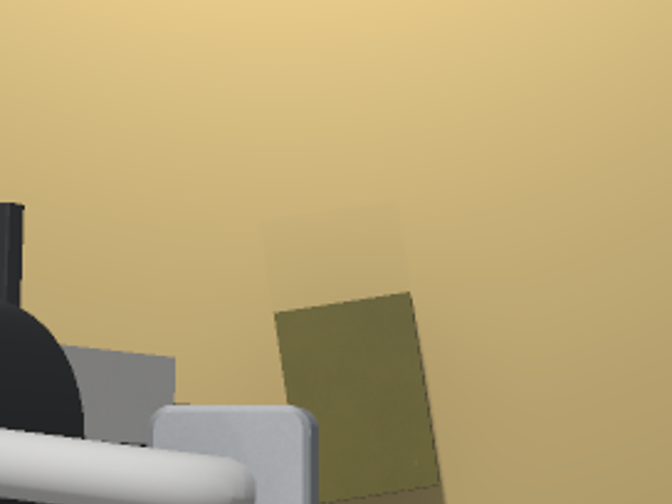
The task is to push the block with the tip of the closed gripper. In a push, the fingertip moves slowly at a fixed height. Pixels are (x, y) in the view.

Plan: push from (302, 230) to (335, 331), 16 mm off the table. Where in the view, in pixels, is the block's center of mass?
(358, 400)

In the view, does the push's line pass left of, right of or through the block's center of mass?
Through it

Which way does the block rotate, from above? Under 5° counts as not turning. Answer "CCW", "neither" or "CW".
neither
